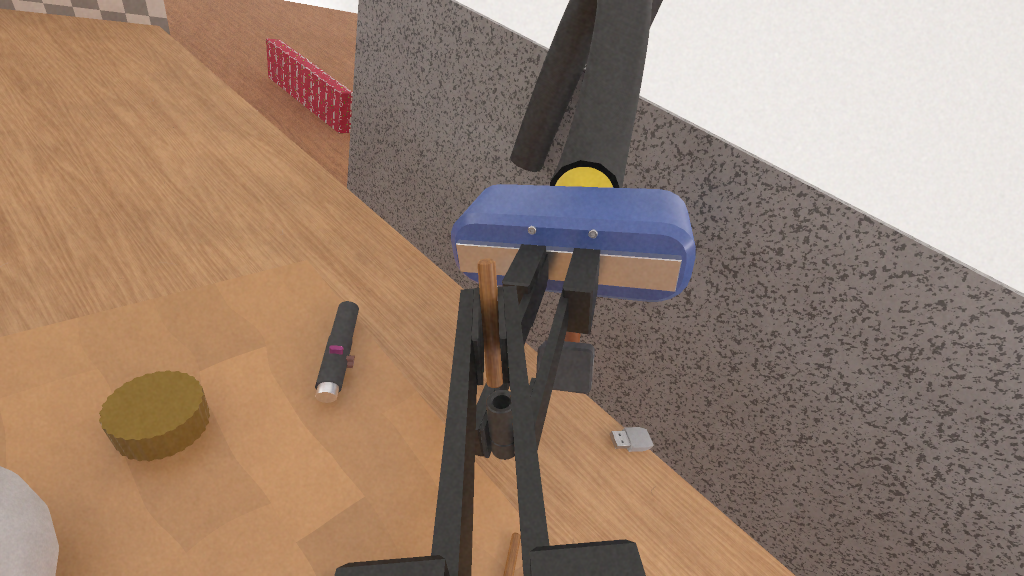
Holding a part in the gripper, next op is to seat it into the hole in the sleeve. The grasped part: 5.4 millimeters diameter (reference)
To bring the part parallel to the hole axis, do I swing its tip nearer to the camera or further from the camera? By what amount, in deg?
14° further
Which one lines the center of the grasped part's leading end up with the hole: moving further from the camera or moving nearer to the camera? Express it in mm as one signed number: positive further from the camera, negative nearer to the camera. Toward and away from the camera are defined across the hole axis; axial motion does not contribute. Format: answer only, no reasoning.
-3
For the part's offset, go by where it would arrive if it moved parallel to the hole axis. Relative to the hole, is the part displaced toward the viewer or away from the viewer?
Away from the viewer
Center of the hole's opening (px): [501, 400]
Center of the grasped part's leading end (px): [495, 384]
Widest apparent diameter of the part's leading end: 12 px
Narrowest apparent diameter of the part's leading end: 6 px
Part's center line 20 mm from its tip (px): [491, 327]
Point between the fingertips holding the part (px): [490, 308]
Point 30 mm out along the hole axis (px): [494, 325]
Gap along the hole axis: 4 mm
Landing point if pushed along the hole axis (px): [496, 394]
